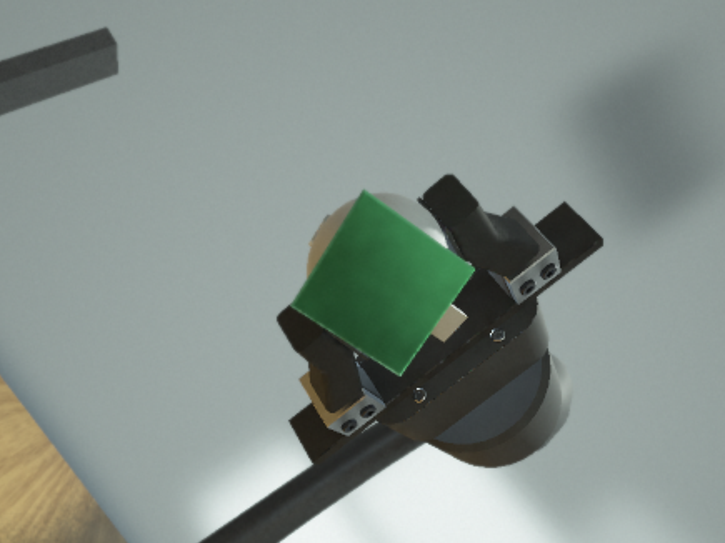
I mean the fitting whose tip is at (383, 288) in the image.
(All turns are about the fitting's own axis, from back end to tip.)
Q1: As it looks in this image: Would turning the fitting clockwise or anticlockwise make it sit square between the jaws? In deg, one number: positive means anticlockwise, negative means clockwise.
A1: -17
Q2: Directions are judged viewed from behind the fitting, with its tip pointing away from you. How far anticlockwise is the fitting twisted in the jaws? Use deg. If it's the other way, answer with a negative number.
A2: -17
